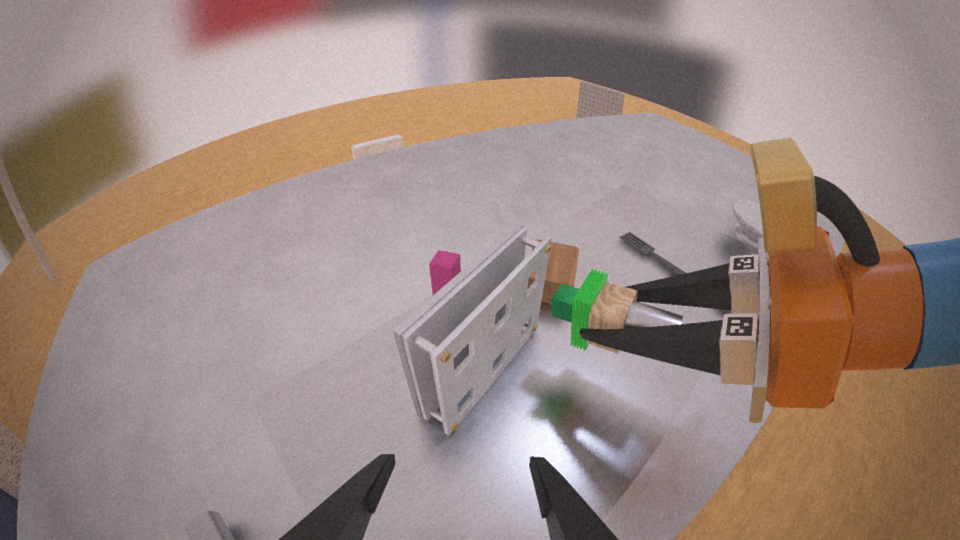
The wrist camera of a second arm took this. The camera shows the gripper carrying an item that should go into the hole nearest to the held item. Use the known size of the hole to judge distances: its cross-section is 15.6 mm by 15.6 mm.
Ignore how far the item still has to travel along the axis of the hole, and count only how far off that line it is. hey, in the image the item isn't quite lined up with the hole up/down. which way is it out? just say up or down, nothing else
down

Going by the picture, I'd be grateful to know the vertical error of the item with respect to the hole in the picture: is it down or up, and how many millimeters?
Down, 5 mm

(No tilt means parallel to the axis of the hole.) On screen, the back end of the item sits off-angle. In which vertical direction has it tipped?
Up

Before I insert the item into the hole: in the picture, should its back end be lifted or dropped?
Dropped

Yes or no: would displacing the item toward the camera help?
Yes

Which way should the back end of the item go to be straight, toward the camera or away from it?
Away from the camera, by 6°.

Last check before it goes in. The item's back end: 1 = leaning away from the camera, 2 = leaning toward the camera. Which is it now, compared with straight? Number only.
2

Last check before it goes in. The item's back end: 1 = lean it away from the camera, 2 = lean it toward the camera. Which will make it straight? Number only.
1
